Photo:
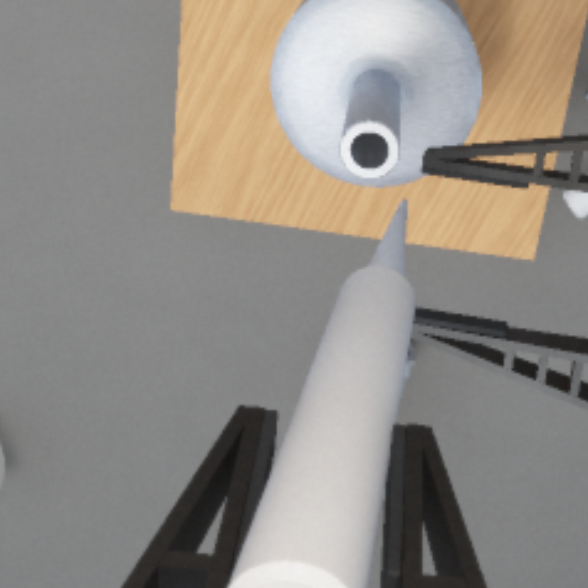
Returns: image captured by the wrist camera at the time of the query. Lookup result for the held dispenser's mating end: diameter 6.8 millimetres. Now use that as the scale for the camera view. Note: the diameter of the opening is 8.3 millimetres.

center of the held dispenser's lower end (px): [404, 202]
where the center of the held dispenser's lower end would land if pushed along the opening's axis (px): [404, 166]
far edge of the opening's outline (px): [368, 169]
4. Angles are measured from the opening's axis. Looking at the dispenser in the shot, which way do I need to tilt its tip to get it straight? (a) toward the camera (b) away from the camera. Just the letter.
a
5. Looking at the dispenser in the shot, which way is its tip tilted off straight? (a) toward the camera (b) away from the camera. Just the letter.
b
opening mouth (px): [369, 150]
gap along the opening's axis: 23 mm
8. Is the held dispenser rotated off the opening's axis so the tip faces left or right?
right
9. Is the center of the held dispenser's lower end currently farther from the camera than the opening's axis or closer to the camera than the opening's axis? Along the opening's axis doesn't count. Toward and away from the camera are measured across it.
farther
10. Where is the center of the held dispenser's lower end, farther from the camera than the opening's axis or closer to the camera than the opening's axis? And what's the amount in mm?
farther, 3 mm
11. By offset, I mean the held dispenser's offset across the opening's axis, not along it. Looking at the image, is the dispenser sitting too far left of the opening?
No
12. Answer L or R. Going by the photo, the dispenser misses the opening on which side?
R
